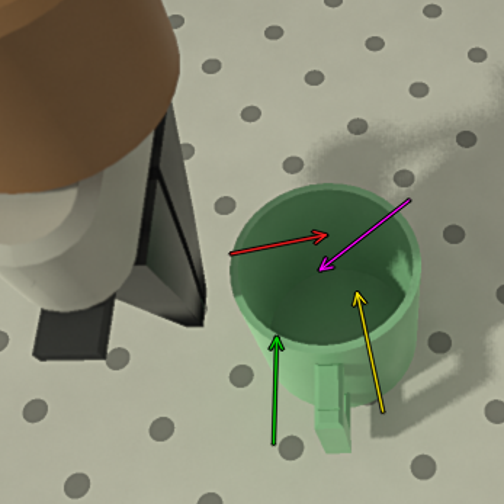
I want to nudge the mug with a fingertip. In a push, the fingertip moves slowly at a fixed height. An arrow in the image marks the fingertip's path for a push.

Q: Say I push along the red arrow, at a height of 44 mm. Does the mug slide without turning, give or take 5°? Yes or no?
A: No

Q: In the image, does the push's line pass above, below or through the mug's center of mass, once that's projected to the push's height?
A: Above it

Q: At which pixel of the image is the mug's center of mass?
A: [335, 320]

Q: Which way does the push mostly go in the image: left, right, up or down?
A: right

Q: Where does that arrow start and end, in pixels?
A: From [231, 253] to [325, 235]
